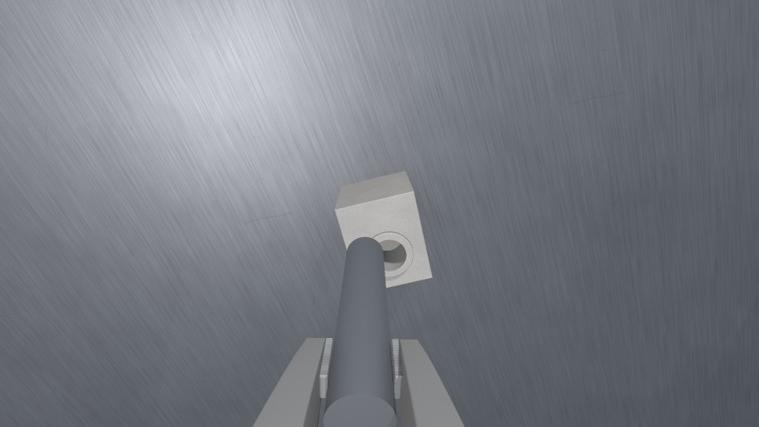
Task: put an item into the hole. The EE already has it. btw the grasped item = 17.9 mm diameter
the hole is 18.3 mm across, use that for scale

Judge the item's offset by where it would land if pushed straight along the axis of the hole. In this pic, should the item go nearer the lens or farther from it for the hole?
Farther

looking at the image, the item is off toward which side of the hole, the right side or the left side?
the left side

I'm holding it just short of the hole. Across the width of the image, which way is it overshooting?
To the left.
